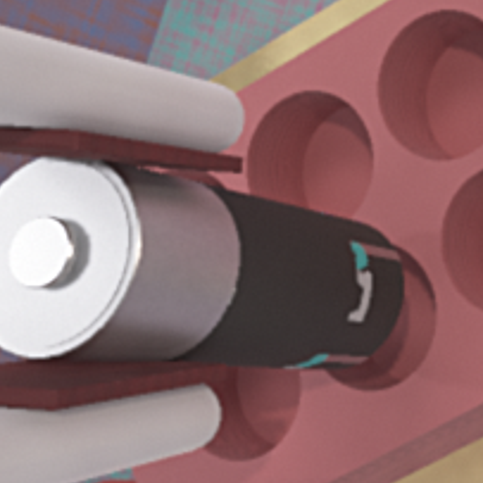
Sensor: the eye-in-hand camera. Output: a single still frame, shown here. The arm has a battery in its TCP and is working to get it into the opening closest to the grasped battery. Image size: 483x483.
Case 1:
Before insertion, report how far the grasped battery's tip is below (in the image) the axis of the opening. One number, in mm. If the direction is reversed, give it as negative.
-4

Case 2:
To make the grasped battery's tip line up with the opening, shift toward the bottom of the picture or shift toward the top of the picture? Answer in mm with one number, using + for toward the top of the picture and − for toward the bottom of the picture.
-4
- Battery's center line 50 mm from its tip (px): (49, 253)
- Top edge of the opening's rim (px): (368, 239)

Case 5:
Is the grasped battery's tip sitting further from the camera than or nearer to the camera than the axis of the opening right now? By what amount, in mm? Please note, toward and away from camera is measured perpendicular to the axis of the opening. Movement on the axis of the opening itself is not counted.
0 mm
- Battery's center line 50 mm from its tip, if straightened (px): (42, 301)

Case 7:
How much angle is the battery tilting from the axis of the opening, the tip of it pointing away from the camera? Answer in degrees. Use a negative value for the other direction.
+1
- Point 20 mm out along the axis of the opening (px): (282, 320)
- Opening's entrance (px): (369, 315)
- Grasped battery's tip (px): (338, 294)

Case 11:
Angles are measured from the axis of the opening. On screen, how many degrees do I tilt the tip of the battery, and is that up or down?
7°, up

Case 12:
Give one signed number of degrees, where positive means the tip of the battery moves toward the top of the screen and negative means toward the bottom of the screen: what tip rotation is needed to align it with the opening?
7
